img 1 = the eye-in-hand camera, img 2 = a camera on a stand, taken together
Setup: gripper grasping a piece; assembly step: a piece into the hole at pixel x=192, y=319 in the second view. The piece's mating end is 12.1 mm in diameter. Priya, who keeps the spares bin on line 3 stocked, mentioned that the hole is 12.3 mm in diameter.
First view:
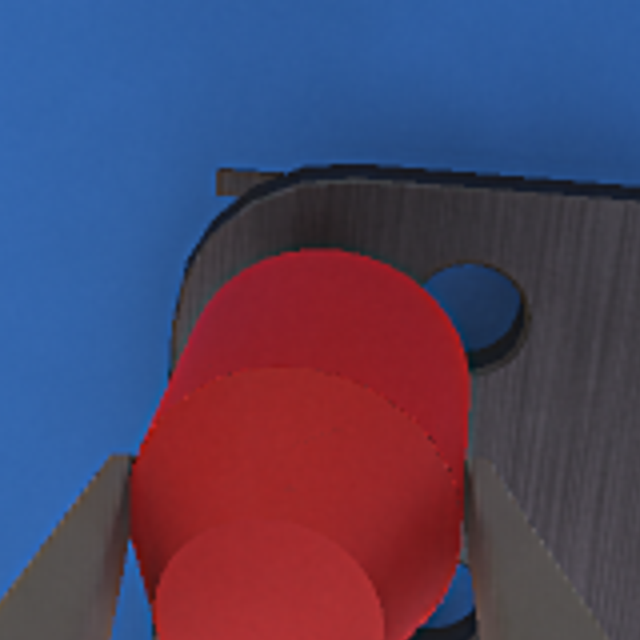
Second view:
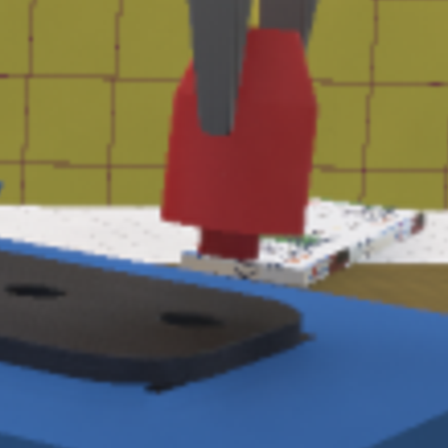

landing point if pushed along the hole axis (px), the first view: [331, 314]
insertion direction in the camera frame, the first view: [0.02, -0.27, 0.96]
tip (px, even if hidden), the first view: [332, 357]
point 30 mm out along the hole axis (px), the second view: [202, 168]
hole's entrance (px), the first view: [468, 320]

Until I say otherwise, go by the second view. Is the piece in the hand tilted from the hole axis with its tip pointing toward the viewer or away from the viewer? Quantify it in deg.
6 deg toward

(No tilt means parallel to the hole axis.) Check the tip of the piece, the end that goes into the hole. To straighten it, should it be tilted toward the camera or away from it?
Away from it

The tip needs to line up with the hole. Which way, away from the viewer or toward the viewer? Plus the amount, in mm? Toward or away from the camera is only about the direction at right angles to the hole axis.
13 mm toward

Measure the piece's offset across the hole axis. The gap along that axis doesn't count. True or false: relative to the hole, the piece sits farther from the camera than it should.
True

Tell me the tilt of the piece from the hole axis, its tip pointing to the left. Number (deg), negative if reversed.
2

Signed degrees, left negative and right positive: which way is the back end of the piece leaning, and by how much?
+2°
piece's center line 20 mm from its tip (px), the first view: [309, 453]
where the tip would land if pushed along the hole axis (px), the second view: [224, 308]
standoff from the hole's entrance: 11 mm
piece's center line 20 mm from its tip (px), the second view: [239, 157]
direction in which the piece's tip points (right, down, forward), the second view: [-0.09, 0.99, 0.07]
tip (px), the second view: [228, 256]
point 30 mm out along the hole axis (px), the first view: [496, 457]
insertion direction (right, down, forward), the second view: [-0.03, 0.99, 0.16]
